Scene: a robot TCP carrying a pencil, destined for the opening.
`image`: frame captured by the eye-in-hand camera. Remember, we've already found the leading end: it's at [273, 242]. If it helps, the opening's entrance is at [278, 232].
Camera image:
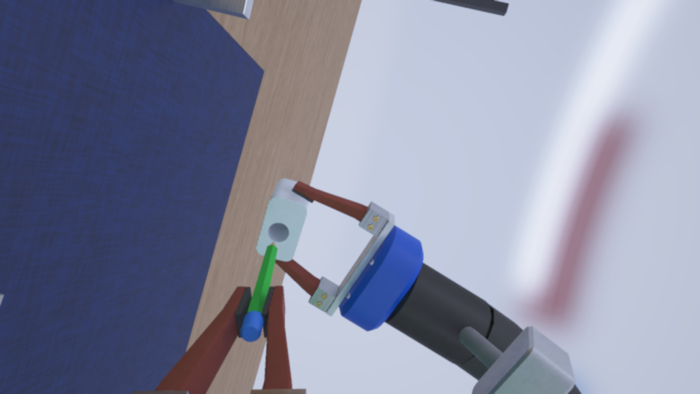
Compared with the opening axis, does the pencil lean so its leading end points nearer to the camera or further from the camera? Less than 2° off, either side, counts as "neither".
further
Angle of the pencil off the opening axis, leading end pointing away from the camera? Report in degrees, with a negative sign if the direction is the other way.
8
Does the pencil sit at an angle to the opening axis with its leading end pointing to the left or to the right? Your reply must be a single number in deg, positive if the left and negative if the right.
1
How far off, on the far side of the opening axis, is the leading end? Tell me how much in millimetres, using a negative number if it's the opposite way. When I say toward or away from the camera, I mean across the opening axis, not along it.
-4.2
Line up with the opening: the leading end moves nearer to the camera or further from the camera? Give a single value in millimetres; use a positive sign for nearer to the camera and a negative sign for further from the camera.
-4.2
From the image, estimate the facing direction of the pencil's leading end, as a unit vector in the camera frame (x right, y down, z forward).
[-0.11, -0.17, 0.98]
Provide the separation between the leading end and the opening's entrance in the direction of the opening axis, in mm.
26.3 mm
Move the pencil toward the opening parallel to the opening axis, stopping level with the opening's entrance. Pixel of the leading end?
[278, 227]
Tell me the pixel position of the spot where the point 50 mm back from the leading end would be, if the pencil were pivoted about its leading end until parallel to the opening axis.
[261, 279]
